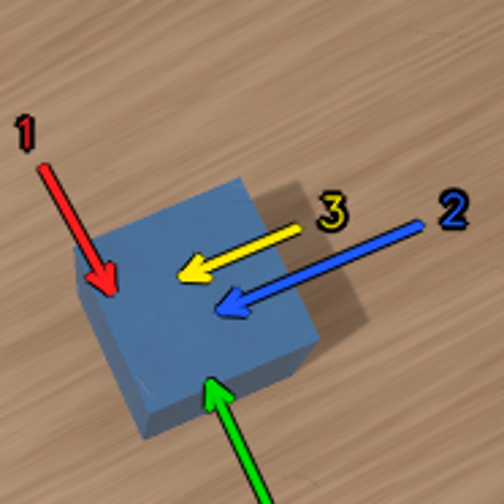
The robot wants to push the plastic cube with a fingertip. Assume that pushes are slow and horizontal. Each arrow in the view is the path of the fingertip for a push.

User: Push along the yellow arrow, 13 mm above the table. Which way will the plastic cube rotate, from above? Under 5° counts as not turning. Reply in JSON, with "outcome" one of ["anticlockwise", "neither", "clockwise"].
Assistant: {"outcome": "anticlockwise"}
